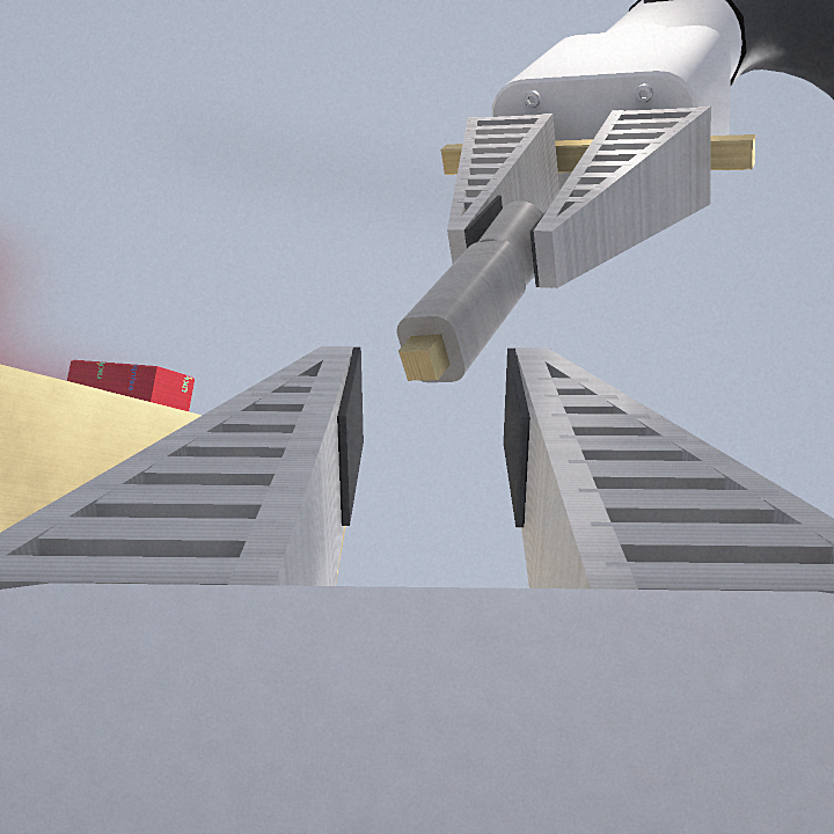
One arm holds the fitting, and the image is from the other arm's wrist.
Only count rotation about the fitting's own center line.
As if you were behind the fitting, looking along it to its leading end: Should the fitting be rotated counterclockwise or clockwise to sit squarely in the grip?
counterclockwise
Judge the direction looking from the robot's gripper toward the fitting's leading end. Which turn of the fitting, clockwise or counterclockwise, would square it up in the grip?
counterclockwise
